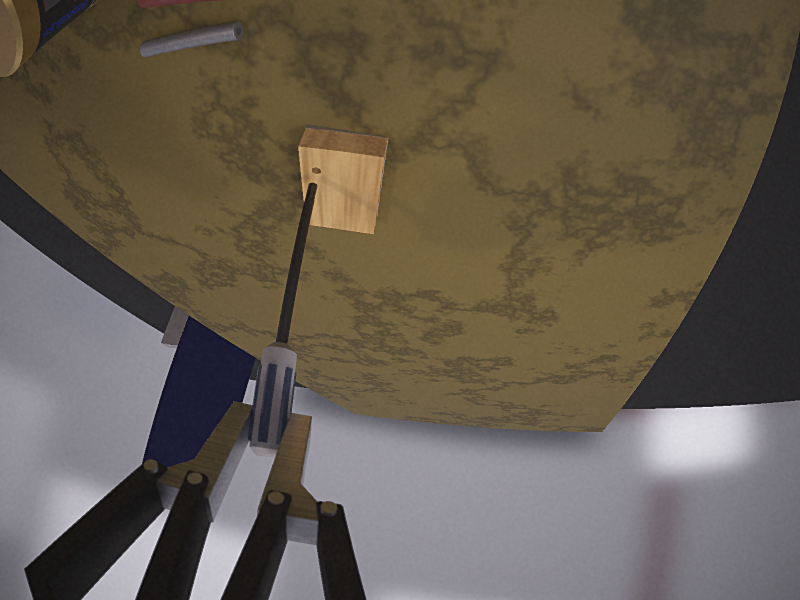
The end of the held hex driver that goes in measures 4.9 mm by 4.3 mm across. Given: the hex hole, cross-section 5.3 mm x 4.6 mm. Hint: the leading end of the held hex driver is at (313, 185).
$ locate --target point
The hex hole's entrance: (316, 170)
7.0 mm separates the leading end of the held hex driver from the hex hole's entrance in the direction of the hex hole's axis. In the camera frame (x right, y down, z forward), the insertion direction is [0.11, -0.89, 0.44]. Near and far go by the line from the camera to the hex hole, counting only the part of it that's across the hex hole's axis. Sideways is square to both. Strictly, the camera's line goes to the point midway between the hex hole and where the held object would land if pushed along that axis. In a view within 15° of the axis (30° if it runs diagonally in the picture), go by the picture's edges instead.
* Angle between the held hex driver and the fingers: 44.9 degrees
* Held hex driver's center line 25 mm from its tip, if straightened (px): (301, 224)
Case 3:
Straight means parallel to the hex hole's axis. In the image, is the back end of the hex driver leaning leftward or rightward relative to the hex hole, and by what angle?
Rightward, 3.3°
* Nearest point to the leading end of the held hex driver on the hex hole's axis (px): (313, 180)
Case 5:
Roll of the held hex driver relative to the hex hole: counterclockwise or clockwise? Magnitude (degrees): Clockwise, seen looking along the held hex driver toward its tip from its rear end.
Unclear from this view: probably between 25.0 degrees clockwise and 12.0 degrees counterclockwise. I'd look again from closer, or from another side.
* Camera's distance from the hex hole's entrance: 20.4 cm
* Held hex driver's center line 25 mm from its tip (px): (304, 224)
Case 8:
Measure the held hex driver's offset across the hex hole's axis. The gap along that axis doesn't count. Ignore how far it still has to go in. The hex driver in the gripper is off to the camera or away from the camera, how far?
Away from the camera, 3 mm.
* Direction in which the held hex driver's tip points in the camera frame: [0.05, -0.90, 0.44]
